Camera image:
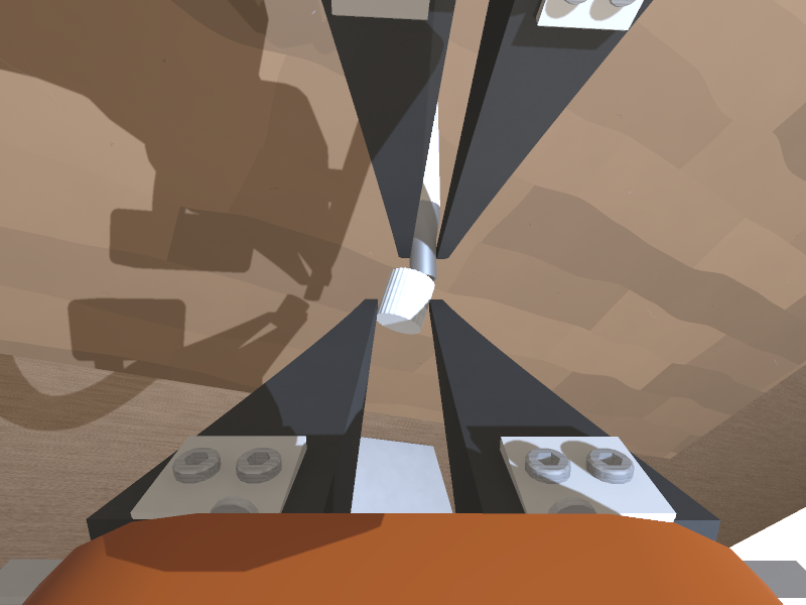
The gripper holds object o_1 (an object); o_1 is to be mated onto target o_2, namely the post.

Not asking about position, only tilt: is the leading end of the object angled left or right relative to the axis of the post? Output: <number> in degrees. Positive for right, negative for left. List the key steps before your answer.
Leading end at (412, 279)
10 mm back along its center line: (404, 304)
If it were straight, that would be at (412, 306)
The difference has a component of 7.9 px left
At about 2.79 px/mm, that's 7.9 / 2.79 = 2.8 mm
Its tail end leans asin(2.8 / 10) = 16° that way, so its leading end points right
Answer: +16

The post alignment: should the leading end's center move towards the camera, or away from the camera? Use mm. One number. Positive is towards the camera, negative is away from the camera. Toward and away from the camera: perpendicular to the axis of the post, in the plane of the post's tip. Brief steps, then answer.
Leading end at (412, 279), post at (423, 279)
Gap along the axis ≈ 3.3 mm
Pushed straight on, it lands at (412, 271)
Its miss has a component of 7.7 px towards the camera
Scale that way ≈ 0.89 px/mm
Offset = 7.7 / 0.89 = 8.7 mm
Answer: -8.7

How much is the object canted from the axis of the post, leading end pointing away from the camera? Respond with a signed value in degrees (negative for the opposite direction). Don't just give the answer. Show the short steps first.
Leading end at (412, 279)
10 mm back along its center line: (404, 304)
If it were straight, that would be at (412, 306)
The difference has a component of 1.0 px towards the camera
At about 0.77 px/mm, that's 1.0 / 0.77 = 1.3 mm
Its tail end leans asin(1.3 / 10) = 7° that way, so its leading end points away from the camera
Answer: +7

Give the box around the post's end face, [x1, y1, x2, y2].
[409, 274, 436, 283]

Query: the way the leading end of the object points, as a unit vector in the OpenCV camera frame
[0.29, -0.88, 0.38]

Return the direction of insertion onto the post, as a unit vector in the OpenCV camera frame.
[0.00, -0.96, 0.28]

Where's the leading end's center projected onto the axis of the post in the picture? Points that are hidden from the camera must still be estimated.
(423, 287)
